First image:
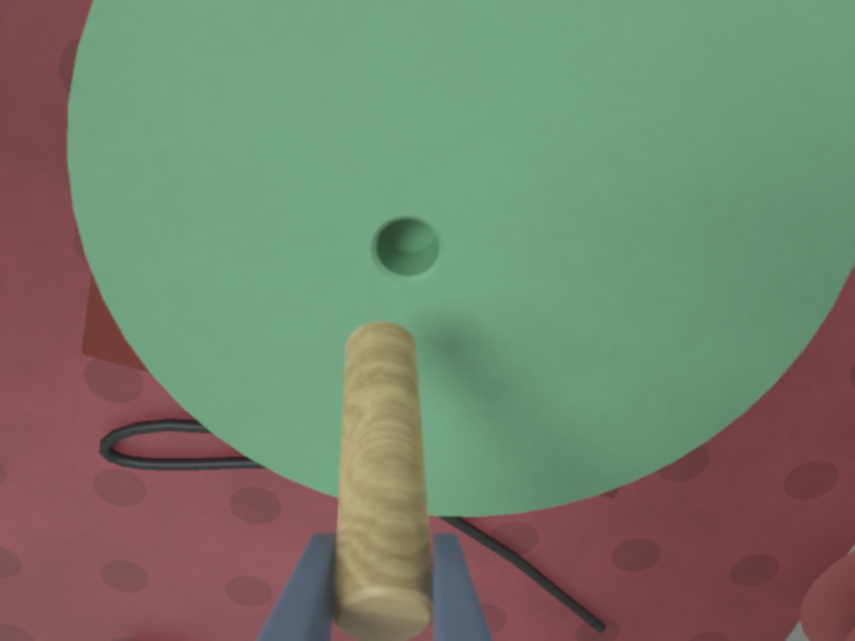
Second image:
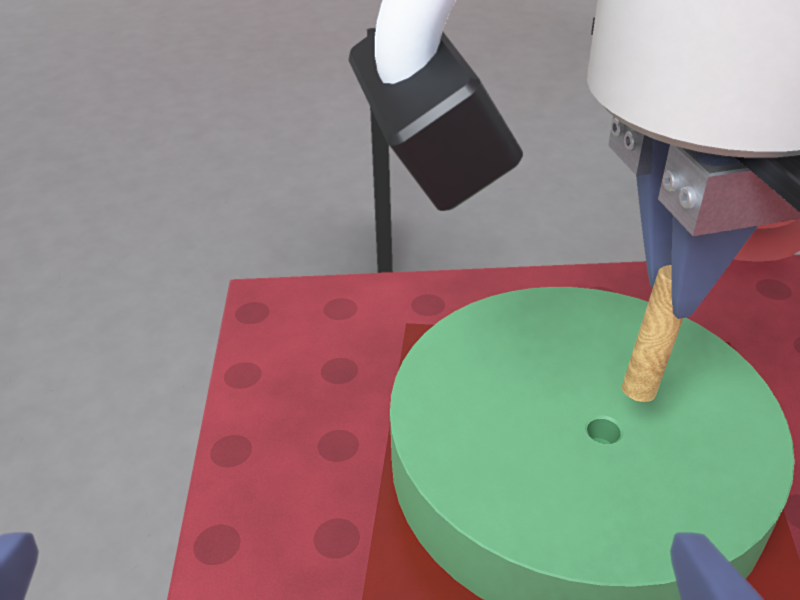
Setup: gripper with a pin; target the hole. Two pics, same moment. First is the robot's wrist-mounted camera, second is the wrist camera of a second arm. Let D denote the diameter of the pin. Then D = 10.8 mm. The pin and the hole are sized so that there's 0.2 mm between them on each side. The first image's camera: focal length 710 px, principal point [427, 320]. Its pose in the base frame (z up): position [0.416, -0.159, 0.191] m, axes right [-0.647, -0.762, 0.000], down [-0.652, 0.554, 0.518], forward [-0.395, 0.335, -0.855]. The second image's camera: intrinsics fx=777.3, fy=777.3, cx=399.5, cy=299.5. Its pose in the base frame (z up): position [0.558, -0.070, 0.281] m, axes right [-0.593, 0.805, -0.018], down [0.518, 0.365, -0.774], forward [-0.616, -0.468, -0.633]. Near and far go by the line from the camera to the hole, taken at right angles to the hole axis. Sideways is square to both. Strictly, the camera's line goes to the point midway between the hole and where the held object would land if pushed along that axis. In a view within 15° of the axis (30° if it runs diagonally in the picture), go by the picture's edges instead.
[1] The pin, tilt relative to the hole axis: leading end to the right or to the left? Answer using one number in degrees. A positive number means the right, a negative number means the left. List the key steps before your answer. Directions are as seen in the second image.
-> Leading end at [638, 391]
30 mm back along its center line: [663, 316]
If it were straight, that would be at [656, 321]
The difference has a component of 6.6 px to the right
At about 3.54 px/mm, that's 6.6 / 3.54 = 1.9 mm
Its rear end leans asin(1.9 / 30) = 4° that way, so its leading end points to the left
Final answer: -4

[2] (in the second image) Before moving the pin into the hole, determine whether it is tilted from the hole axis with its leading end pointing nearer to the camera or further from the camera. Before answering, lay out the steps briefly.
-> If it were straight, the pin would be seen about 46° from end-on
It's seen about 53° from end-on
Its rear end leans 53 - 46 = 7° further from the camera, so its leading end points nearer to the camera
Final answer: nearer

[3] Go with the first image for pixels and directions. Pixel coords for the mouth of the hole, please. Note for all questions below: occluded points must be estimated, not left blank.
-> [407, 250]

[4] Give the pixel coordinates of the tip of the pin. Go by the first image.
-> [381, 346]

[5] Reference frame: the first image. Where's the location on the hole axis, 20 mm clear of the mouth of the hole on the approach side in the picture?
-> [404, 307]

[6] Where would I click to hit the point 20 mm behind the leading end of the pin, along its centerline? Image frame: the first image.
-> [382, 442]

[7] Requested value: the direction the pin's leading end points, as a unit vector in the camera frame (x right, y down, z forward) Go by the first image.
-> [-0.06, -0.61, 0.79]

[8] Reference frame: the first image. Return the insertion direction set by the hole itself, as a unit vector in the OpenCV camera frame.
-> [0.00, -0.52, 0.86]

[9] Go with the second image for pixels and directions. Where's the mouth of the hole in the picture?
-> [604, 429]

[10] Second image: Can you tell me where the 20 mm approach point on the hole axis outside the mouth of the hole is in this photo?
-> [613, 388]

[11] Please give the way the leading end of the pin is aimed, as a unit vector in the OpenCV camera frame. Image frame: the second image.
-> [-0.08, 0.82, 0.56]

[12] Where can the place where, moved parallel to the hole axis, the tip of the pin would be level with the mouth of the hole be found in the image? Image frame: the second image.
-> [627, 433]

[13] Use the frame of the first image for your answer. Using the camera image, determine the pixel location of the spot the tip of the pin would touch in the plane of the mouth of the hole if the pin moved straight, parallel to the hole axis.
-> [387, 284]
